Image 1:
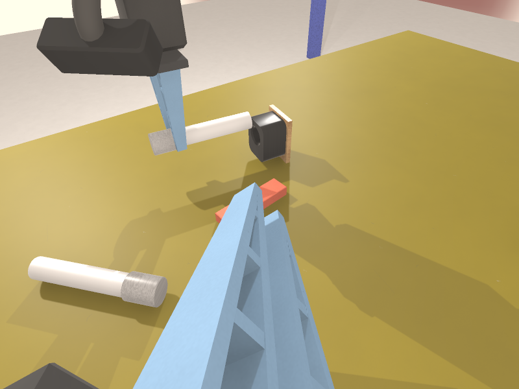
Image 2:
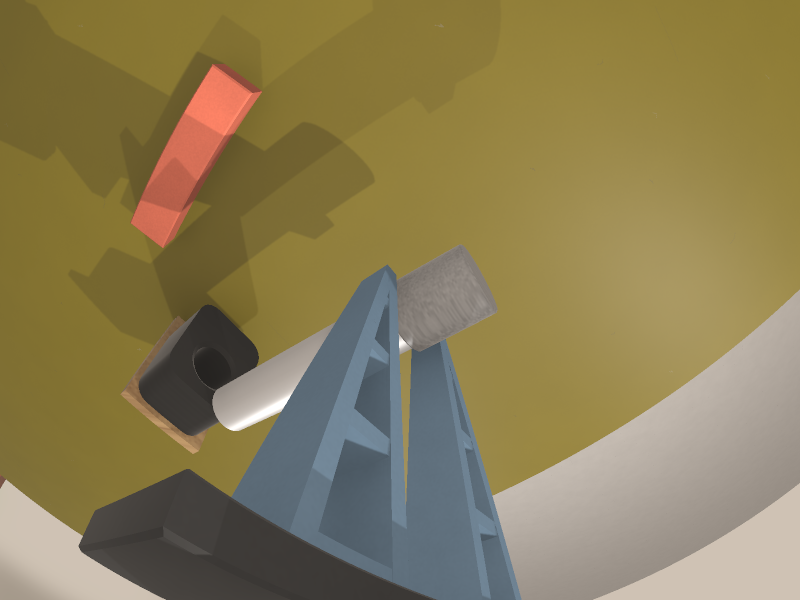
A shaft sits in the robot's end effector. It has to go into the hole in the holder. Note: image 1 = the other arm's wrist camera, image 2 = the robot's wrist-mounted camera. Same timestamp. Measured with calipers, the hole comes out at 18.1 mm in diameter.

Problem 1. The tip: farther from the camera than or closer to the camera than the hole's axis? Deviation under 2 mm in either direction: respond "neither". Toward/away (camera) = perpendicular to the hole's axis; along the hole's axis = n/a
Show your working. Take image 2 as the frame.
Image 2: tip at (230, 408), hole at (215, 366)
Image 1: tip at (248, 120), hole at (255, 135)
Let g be the gap along the axis, d the offset away from image 2's camera, and s the offset downward in image 2
s ≈ 16.5 mm
In image 2 it looks -4.7 mm out along the axis: 0.7 g + 0.71 d - 0.05 s = -4.7
In image 1 it looks 1.9 mm out along the axis: 0.93 g + 0.32 d + 0.2 s = 1.9
Solving: g = 0.6 mm, d = -6.0 mm
Final answer: closer

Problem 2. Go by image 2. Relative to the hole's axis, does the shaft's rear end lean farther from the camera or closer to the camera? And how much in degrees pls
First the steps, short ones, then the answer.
If it were straight, the shaft would be seen about 43° from end-on
It's seen about 45° from end-on
Its rear end leans 45 - 43 = 2° farther from the camera, so its tip points closer to the camera
Final answer: 2° farther

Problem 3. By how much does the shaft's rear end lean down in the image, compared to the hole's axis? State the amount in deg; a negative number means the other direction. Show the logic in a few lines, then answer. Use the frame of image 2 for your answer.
Tip at (230, 408)
50 mm back along its center line: (332, 356)
If it were straight, that would be at (327, 351)
The difference has a component of 6.6 px down in the image
At about 3.24 px/mm, that's 6.6 / 3.24 = 2.0 mm
Its rear end leans asin(2.0 / 50) = 2° that way, so its tip points up in the image
Final answer: 2
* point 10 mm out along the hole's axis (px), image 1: (246, 138)
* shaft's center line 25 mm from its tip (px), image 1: (226, 125)
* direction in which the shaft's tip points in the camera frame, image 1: [0.90, -0.30, 0.31]
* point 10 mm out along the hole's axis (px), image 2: (230, 355)
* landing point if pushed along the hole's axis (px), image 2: (230, 409)
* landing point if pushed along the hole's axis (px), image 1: (249, 119)

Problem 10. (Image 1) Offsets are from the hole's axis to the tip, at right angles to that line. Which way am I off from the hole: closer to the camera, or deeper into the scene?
Deeper into the scene.
